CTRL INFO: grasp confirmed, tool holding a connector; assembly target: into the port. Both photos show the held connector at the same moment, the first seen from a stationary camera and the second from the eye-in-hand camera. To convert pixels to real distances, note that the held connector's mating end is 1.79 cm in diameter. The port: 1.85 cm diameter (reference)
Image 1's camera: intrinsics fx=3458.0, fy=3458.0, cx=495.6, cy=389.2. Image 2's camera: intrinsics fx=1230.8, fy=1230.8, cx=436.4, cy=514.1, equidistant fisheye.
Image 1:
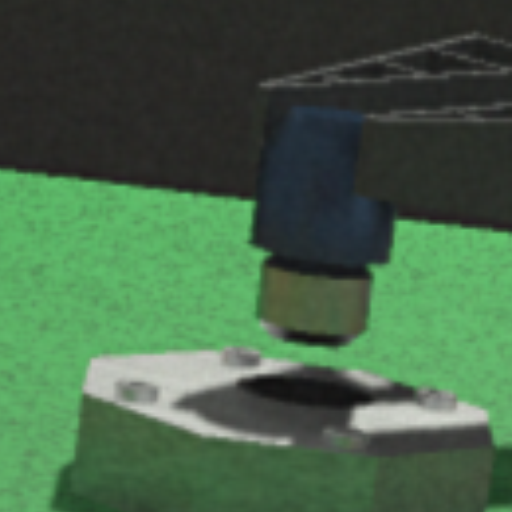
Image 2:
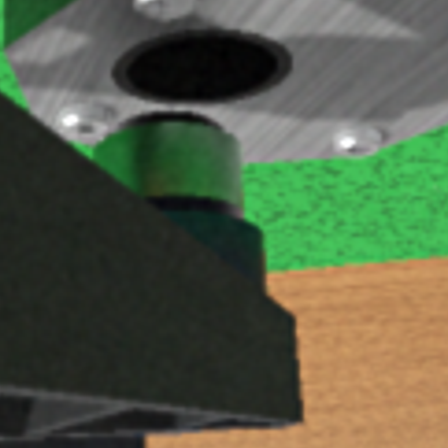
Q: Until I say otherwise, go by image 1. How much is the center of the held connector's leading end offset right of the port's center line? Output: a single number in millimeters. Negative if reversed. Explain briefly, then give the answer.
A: Leading end at [308, 339], port at [305, 391]
Gap along the axis ≈ 7.4 mm
Pushed straight in, it lands at [302, 385]
Its miss has a component of 4.3 px left
Scale that way ≈ 6.38 px/mm
Offset = 4.3 / 6.38 = 0.7 mm
=> -0.7
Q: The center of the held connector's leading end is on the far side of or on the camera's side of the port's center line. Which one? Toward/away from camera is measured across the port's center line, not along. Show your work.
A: Image 1: leading end at [308, 339], port at [305, 391]
Image 2: leading end at [166, 130], port at [202, 69]
Let g be the gap along the axis, d the offset away from image 1's camera, and s the offset to the right in image 1
s ≈ -0.7 mm
In image 1 it looks 8.2 mm out along the axis: 0.98 g + 0.2 d = 8.2
In image 2 it looks -4.7 mm across the axis (right is positive): -1.0 d = -4.7
Solving: g = 7.4 mm, d = 4.7 mm
=> Far side
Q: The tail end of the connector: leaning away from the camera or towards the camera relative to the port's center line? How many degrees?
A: 1° away
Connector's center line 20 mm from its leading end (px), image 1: [324, 214]
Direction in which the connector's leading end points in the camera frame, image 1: [-0.14, 0.97, 0.18]
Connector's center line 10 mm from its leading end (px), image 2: [168, 208]
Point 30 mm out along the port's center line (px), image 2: [215, 307]
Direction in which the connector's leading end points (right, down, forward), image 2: [-0.08, -1.00, 0.06]
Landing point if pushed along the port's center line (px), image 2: [164, 74]
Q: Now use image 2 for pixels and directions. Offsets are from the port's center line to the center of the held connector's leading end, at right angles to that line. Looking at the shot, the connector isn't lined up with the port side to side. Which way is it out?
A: Left
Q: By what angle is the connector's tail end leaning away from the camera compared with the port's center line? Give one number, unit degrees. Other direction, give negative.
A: 1
